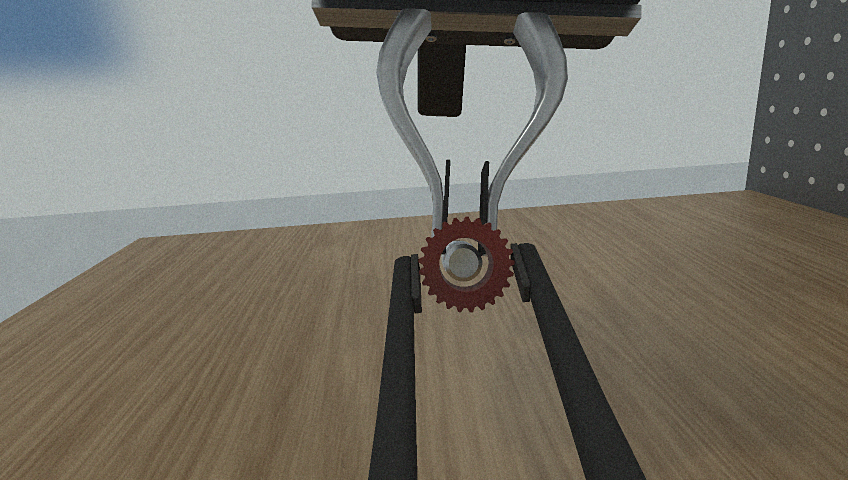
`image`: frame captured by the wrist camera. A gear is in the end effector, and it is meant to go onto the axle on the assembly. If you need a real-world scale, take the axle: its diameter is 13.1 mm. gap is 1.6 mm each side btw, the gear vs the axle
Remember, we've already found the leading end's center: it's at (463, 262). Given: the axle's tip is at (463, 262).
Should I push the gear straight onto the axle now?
Yes. It's lined up and straight, so slide it straight on.

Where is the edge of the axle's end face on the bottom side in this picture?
(463, 277)

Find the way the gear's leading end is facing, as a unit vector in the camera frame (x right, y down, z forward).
[0.04, 0.01, 1.00]

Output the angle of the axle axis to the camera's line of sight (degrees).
4°

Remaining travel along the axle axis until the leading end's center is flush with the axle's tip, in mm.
Hard to tell from nearly end-on: about 0 to 17 mm. A side view would settle it.

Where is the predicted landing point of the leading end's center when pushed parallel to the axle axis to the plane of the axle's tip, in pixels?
(463, 261)

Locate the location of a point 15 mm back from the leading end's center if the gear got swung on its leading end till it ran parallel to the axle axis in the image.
(466, 264)
